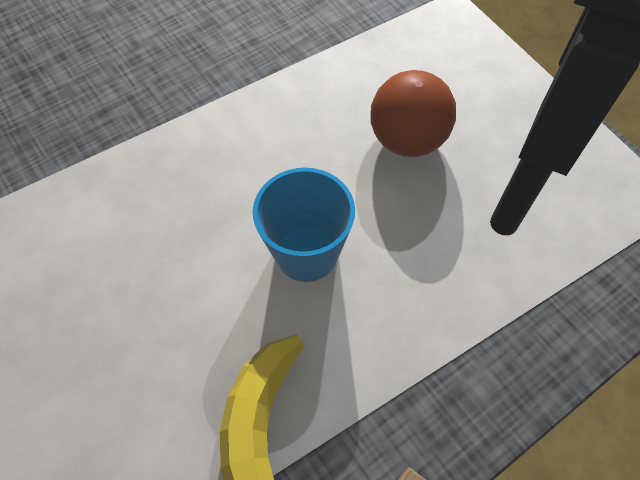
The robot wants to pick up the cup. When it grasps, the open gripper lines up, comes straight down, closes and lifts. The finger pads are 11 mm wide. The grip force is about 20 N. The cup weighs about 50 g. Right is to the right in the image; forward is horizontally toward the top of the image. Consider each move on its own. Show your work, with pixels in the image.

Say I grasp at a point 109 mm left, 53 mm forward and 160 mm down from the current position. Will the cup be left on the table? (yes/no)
Open fingertips: (279, 260) and (332, 173)
Their height above the table: 60 mm
Way in: clear.
The fingers overlap it by 10 mm from their tips.
Width at the pads: 72 mm
Once gripped, the pads press on it head-on.
Weight: about 50 g
Center of mass: (305, 234), 2 mm horizontally from the middle of where it's gripped
The pads can hold that.
Answer: no

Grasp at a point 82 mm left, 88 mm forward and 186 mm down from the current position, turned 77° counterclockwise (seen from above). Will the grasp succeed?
Open fingertips: (303, 167) and (384, 223)
Their height above the table: 34 mm
Way in: clear.
Between the pads: nothing. They close 4 mm to the side of it.
Answer: No.

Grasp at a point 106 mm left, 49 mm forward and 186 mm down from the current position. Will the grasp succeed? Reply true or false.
Open fingertips: (286, 281) and (336, 196)
Their height above the table: 34 mm
Way in: clear.
The fingers overlap it by 36 mm from their tips.
Width at the pads: 72 mm
Once gripped, the pads press on it about 5° from head-on.
Weight: about 50 g
Center of mass: (305, 234), 6 mm horizontally from the middle of where it's gripped
The pads can hold that.
Answer: true

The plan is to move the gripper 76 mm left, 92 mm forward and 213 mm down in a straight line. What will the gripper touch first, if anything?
Path of the gripper's tip: (540, 137) to (348, 207)
Height above the table: 220 mm to 7 mm
After 181 mm, a finger hits the cup at (345, 236).
Answer: The cup

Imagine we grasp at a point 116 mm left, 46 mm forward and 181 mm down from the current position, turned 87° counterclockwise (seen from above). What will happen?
Open fingertips: (253, 213) and (346, 262)
Their height above the table: 39 mm
Way in: clear.
The fingers overlap it by 31 mm from their tips.
Width at the pads: 70 mm
Once gripped, the pads press on it about 10° from head-on.
Weight: about 50 g
Center of mass: (305, 234), 8 mm horizontally from the middle of where it's gripped
The pads can hold that.
Answer: It's held firmly, and lifts cleanly.
